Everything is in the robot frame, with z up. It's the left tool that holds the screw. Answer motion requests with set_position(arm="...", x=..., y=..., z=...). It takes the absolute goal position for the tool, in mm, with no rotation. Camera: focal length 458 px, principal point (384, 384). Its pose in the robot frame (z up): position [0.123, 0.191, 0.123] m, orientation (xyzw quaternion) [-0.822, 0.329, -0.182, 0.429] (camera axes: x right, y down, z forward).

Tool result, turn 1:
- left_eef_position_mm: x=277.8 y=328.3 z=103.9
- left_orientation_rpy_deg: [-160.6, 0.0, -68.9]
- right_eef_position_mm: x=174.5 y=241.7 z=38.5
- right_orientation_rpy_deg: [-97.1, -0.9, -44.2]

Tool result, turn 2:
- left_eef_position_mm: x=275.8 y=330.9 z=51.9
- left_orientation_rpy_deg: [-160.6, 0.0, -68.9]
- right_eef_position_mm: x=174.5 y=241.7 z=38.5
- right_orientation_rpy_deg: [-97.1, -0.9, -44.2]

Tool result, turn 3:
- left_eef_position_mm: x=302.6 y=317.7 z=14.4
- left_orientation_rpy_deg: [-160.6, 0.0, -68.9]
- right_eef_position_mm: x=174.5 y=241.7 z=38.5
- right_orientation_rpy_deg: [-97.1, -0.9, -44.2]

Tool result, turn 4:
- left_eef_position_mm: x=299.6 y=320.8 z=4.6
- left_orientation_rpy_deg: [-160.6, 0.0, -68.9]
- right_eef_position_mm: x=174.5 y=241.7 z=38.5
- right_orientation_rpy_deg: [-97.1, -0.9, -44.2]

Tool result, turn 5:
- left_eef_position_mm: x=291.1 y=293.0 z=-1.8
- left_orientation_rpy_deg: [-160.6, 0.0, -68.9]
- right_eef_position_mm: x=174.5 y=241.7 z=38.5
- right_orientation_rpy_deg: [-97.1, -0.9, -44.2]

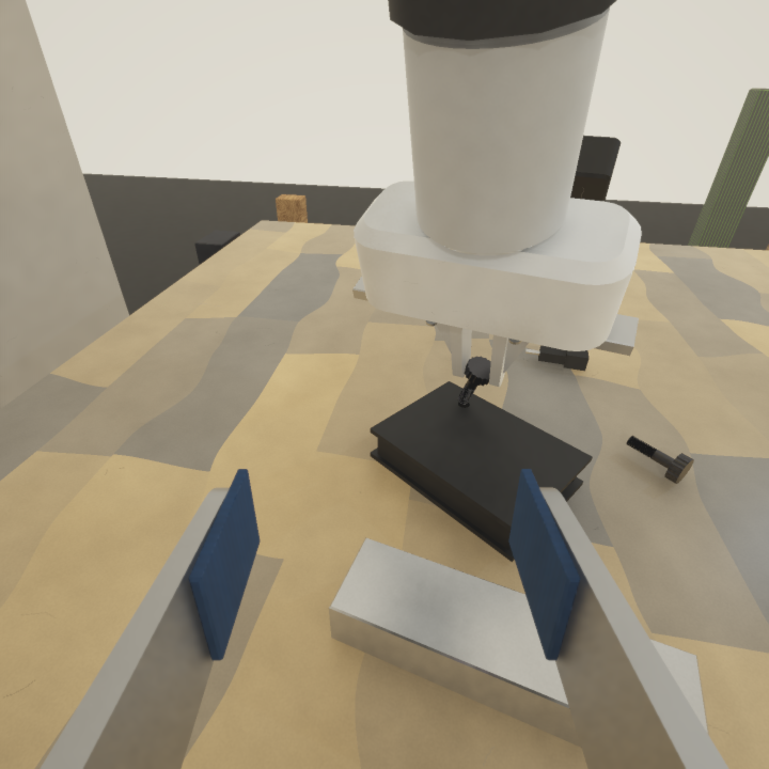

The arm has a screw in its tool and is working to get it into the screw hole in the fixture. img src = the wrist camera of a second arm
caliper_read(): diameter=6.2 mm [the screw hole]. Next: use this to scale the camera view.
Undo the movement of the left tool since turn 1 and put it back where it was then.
set_position(arm="left", x=277.8, y=328.3, z=103.9)

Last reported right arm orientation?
[-97.1, -0.9, -44.2]

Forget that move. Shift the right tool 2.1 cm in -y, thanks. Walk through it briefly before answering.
Now at x=174.5 y=241.7 z=38.5
Move by x=0.0 y=-21.0 z=0.0
x: 174.5 + 0.0 = 174.5
y: 241.7 - 21.0 = 220.7
z: 38.5 + 0.0 = 38.5
Final answer: set_position(arm="right", x=174.5, y=220.7, z=38.5)

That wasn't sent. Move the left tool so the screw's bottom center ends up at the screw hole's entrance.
set_position(arm="left", x=289.7, y=291.1, z=-2.9)
